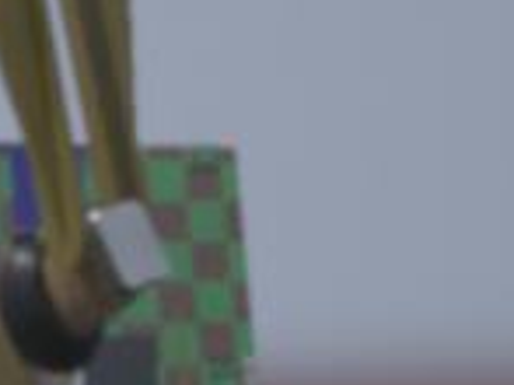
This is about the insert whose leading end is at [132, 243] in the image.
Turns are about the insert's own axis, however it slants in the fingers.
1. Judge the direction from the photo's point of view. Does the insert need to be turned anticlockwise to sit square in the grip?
No

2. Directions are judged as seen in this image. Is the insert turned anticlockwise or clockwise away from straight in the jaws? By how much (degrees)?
15.8° anticlockwise

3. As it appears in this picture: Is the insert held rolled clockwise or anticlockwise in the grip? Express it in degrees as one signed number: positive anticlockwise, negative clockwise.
+15.8
